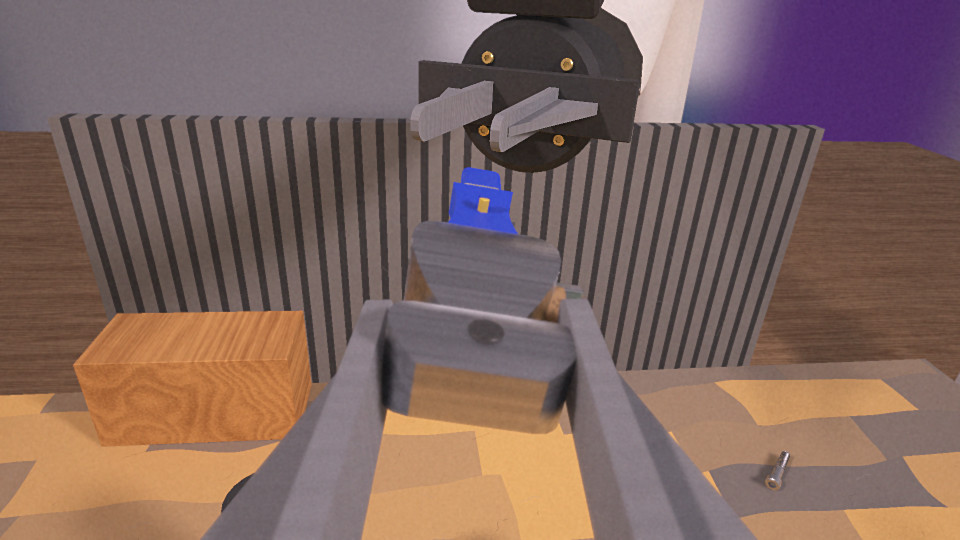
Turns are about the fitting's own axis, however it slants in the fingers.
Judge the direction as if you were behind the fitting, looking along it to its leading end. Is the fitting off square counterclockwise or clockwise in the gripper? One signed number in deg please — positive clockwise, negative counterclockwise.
10.0
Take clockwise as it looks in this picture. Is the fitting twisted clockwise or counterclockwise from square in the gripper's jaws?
Clockwise
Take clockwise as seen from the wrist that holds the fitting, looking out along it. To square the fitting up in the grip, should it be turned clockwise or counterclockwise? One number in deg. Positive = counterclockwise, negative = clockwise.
10.0
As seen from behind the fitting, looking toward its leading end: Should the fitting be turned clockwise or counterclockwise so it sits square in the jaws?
Counterclockwise
